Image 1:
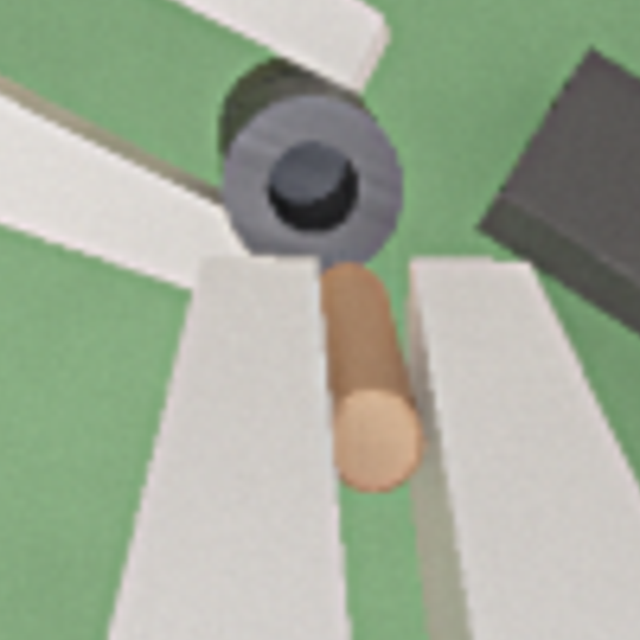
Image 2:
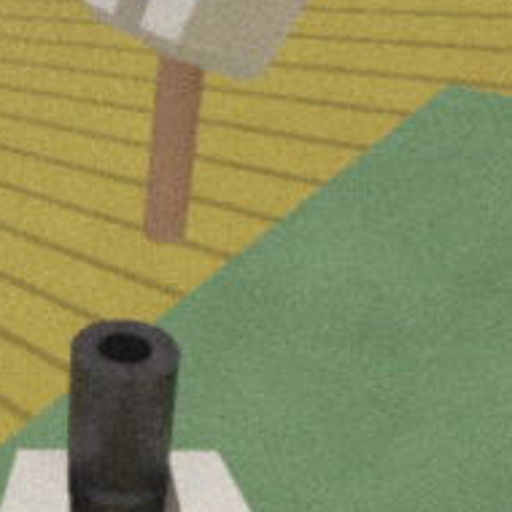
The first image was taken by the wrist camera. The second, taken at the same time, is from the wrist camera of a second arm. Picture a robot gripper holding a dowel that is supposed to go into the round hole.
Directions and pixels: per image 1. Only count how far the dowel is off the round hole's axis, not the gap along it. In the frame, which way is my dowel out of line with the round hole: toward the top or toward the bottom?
bottom
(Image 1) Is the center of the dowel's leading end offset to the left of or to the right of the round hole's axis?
Right
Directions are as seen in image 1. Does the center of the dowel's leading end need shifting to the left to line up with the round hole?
Yes
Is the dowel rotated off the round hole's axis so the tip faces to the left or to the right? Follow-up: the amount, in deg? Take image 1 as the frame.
2.0° right
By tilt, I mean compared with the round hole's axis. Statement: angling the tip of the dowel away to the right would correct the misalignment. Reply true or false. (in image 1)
false
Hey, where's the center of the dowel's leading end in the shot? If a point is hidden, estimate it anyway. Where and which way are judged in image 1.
(349, 301)
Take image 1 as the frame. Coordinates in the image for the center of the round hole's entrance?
(312, 188)
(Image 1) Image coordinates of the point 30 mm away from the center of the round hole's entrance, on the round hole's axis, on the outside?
(343, 275)
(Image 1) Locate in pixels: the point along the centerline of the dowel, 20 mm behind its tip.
(362, 379)
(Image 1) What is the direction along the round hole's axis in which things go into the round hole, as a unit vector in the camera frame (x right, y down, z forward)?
[0.03, 0.02, 1.00]
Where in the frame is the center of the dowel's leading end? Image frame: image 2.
(163, 235)
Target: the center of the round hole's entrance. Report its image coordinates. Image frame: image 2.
(125, 348)
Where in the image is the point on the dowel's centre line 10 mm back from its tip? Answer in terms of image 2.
(172, 145)
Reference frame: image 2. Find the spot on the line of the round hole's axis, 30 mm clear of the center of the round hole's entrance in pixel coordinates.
(143, 71)
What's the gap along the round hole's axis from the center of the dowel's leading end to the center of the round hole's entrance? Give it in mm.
11.6 mm
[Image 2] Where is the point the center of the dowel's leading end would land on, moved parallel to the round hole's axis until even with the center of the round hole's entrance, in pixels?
(155, 330)
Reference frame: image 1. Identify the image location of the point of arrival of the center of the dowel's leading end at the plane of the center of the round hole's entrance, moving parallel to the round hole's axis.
(337, 265)
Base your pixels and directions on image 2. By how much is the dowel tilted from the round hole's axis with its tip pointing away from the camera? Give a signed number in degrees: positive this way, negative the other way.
1.7
